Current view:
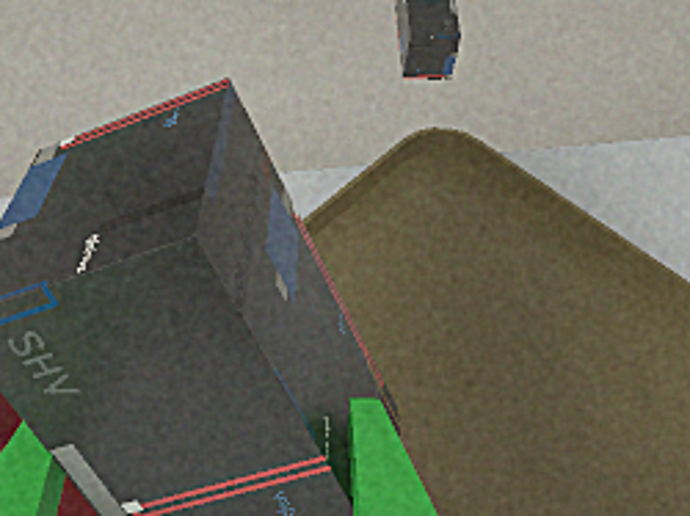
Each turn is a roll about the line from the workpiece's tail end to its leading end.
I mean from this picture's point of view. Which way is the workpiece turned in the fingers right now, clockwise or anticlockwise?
anticlockwise
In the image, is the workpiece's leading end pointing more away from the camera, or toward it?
away
